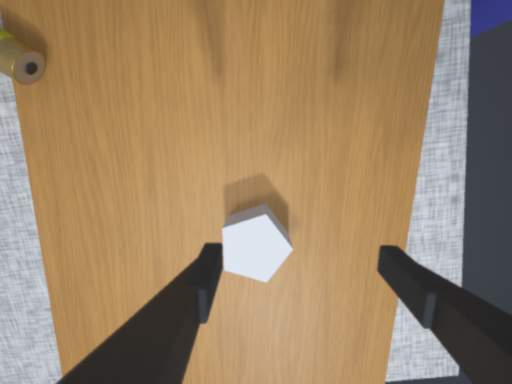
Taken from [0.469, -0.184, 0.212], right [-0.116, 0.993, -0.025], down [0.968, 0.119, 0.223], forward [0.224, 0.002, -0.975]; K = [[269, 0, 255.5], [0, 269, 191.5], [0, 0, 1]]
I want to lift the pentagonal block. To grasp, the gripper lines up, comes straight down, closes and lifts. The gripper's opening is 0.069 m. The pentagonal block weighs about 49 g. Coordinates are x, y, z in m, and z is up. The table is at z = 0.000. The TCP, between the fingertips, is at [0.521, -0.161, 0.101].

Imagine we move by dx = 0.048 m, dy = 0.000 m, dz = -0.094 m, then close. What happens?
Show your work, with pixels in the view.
Open fingertips: [233, 257] and [317, 258]
Their height above the table: 0.007 m
Way in: a finger hits the pentagonal block at [224, 262].
Answer: A finger hits the pentagonal block on the way in.
